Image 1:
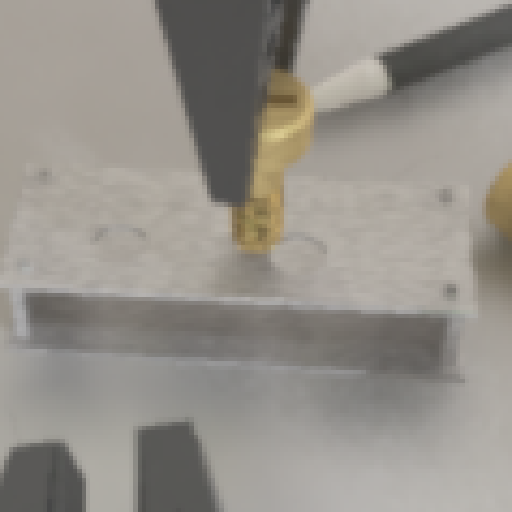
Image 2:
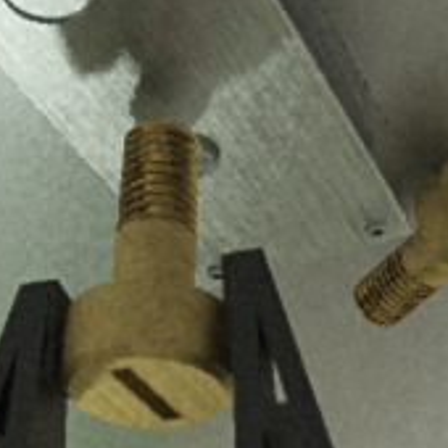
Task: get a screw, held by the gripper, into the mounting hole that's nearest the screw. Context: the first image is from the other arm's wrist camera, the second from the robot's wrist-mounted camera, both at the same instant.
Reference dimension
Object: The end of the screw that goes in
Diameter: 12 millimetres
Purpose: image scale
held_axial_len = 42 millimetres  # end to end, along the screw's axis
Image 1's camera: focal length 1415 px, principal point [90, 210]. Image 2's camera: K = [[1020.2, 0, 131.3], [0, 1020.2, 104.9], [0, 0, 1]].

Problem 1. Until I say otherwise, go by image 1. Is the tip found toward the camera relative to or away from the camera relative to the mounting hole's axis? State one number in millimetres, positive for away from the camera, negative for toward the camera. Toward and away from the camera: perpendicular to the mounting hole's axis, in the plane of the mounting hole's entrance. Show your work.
Image 1: tip at [256, 234], mounting hole at [298, 254]
Image 2: tip at [161, 141], mounting hole at [181, 156]
Let g be the gap along the axis, d the offset away from image 1's camera, and s the offset to the right in image 1
s ≈ -9.7 mm
In image 1 it looks 4.0 mm out along the axis: 0.7 g + 0.71 d + 0.01 s = 4.0
In image 2 it looks -2.4 mm out along the axis: 0.78 g - 0.28 d + 0.56 s = -2.4
Solving: g = 4.4 mm, d = 1.4 mm
So: 1.4
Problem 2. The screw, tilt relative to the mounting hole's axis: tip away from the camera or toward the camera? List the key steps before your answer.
If it were straight, the screw would be seen about 45° from end-on
It's seen about 42° from end-on
Its tail end leans 45 - 42 = 3° toward the camera, so its tip points away from the camera
So: Away
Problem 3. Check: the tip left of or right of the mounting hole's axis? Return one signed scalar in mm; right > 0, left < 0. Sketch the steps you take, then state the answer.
Tip at [256, 234], mounting hole at [298, 254]
Gap along the axis ≈ 4.4 mm
Pushed straight in, it lands at [256, 248]
Its miss has a component of 42.2 px left
Scale that way ≈ 4.37 px/mm
Offset = 42.2 / 4.37 = 9.7 mm
So: -9.7
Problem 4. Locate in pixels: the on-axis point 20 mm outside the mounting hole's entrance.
[302, 191]
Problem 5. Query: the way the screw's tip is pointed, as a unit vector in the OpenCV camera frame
[0.08, 0.69, 0.72]
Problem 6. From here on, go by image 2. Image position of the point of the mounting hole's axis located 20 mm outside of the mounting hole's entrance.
[183, 259]
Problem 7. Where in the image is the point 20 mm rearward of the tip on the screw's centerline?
[155, 250]
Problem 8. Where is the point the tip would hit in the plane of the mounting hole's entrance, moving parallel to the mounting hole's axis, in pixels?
[161, 120]
